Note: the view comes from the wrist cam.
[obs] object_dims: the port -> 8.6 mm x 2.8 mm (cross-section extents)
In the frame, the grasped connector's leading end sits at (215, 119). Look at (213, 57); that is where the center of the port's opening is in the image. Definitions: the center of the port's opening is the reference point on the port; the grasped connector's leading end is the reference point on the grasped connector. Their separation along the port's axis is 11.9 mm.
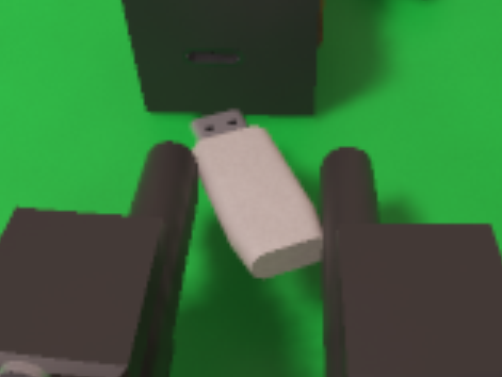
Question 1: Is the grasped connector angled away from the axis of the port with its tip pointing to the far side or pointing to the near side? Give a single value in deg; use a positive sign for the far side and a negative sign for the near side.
20

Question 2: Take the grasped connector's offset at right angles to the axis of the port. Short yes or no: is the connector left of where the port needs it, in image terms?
No

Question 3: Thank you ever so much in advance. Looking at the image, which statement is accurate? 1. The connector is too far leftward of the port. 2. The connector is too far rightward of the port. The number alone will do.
2

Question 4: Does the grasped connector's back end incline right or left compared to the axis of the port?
Right

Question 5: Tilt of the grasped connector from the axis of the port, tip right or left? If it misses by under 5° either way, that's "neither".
Left

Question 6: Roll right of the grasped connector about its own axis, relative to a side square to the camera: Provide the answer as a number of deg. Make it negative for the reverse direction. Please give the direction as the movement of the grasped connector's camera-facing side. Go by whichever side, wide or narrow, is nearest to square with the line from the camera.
17

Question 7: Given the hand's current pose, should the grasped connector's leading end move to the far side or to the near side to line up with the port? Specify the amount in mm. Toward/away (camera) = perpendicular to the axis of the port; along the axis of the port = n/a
1.0 mm to the near side

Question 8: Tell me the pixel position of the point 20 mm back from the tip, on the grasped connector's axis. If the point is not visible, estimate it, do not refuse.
(259, 201)

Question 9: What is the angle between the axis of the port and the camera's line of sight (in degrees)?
50

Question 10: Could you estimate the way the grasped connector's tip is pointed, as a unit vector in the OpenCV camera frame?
[-0.37, -0.44, 0.82]

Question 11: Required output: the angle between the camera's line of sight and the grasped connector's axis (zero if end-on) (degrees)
39

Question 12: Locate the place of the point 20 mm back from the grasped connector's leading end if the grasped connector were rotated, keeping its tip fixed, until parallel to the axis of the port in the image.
(204, 233)

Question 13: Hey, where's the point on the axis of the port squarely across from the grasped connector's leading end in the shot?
(206, 115)

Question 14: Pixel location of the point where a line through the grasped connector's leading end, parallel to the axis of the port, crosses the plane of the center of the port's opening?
(221, 61)
